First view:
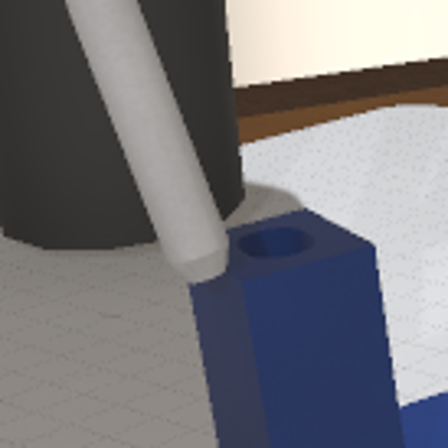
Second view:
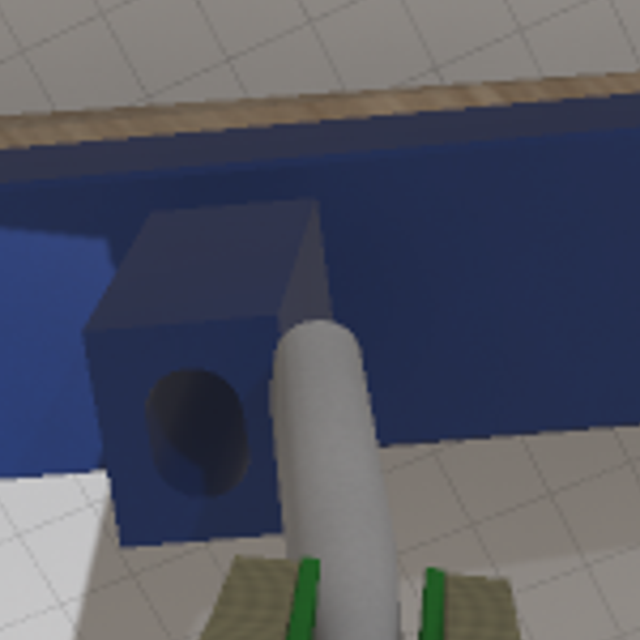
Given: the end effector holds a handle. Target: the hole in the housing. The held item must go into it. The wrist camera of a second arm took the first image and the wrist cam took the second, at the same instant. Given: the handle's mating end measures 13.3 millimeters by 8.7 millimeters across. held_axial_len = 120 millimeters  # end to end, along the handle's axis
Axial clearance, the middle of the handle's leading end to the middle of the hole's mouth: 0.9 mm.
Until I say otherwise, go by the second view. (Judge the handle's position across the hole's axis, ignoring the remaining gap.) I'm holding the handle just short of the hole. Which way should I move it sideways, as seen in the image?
Left.

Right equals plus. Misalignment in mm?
9.0 mm

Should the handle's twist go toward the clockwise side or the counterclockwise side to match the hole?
counterclockwise

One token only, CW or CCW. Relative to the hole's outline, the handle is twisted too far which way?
CW

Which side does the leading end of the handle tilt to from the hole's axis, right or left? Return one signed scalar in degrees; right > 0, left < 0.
-10.9

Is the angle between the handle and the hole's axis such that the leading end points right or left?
left

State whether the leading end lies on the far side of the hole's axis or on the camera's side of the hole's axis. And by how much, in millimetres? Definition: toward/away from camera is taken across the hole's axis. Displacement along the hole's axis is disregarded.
camera's side, 12.4 mm

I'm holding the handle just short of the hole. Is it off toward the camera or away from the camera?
It's off toward the camera.

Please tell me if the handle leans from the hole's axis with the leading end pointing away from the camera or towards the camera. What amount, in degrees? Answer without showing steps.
towards, 4.0°
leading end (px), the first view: (206, 273)
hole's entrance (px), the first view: (275, 242)
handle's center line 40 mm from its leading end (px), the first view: (103, 7)
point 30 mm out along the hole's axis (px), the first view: (243, 48)
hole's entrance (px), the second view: (197, 434)
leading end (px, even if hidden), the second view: (312, 359)
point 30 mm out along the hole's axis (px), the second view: (149, 562)
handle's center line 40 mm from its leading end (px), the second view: (343, 576)
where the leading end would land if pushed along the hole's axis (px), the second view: (313, 356)
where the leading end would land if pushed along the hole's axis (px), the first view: (207, 279)
